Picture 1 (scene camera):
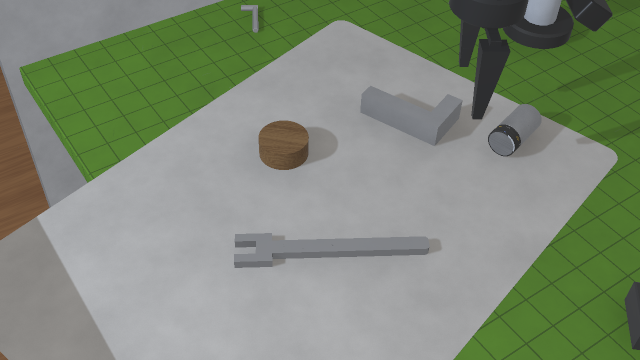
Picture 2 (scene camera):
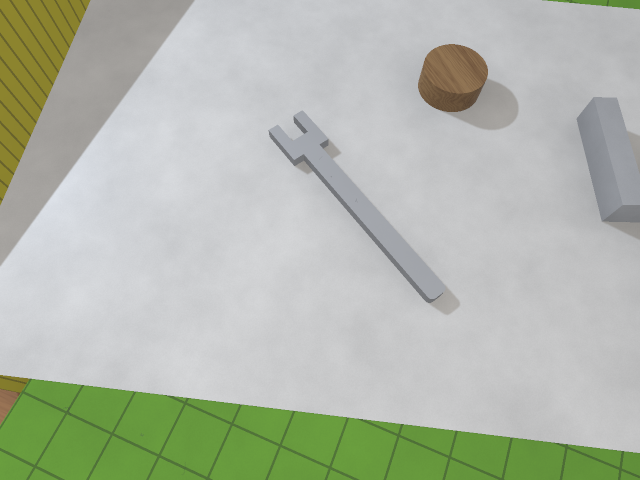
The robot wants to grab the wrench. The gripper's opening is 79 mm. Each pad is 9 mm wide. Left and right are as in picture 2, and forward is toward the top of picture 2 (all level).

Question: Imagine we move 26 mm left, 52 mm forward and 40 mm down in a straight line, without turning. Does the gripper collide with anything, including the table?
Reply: No.
